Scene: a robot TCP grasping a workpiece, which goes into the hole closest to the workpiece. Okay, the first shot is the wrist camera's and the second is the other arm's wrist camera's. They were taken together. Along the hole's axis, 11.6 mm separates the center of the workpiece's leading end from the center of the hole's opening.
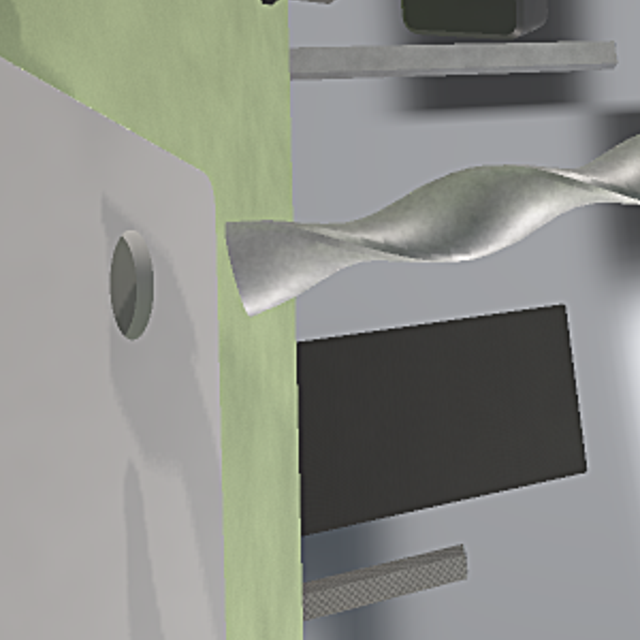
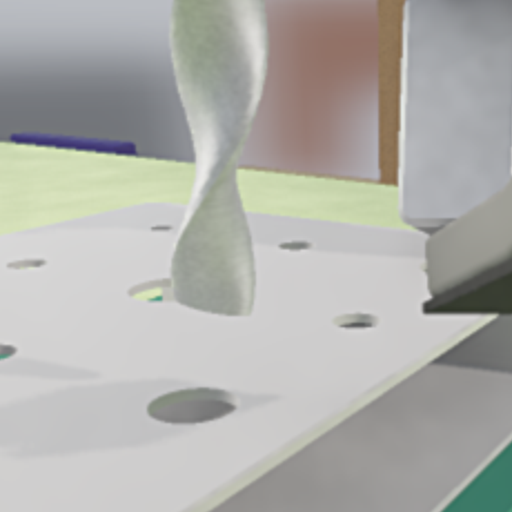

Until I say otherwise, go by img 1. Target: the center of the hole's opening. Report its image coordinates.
[133, 284]

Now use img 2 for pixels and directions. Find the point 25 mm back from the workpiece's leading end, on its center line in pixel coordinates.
[218, 94]

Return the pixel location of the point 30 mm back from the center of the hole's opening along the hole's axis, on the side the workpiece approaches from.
[162, 159]

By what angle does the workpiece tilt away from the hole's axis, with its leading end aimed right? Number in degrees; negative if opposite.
-7

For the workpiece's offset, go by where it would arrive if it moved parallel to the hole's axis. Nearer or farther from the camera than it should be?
farther

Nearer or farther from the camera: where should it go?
nearer

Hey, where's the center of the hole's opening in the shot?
[193, 405]

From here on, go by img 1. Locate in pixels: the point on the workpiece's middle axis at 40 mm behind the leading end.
[591, 183]

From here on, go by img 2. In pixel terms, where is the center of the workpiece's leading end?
[212, 306]

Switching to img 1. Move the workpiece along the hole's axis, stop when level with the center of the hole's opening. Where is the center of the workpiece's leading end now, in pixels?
[110, 284]

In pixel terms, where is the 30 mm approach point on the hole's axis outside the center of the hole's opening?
[418, 252]

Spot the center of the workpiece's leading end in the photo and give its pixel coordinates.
[238, 270]

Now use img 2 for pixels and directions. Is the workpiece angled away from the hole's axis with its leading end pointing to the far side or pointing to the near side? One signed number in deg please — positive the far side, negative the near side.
5

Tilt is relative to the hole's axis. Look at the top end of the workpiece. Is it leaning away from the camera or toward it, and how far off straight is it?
Toward the camera, 5 degrees

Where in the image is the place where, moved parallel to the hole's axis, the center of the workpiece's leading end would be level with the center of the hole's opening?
[221, 389]
